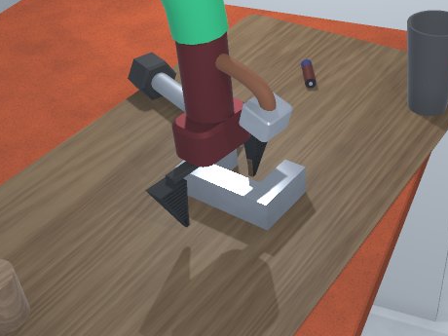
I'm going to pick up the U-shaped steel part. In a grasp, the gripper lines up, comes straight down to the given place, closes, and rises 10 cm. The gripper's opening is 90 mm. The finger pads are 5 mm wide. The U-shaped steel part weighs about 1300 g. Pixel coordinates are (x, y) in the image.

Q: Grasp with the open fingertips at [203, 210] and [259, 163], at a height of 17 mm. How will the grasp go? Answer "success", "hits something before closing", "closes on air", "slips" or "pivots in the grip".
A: success
